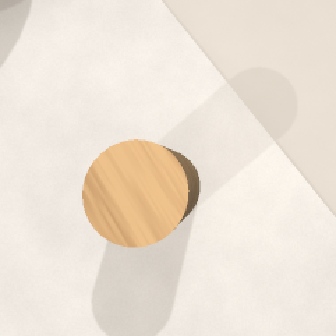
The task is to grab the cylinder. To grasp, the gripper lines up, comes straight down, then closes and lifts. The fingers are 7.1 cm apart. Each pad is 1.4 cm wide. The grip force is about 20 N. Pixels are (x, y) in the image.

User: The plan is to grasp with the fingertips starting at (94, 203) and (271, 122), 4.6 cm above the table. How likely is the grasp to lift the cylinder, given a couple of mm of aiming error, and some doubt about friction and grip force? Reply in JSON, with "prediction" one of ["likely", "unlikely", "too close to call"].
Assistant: {"prediction": "too close to call"}
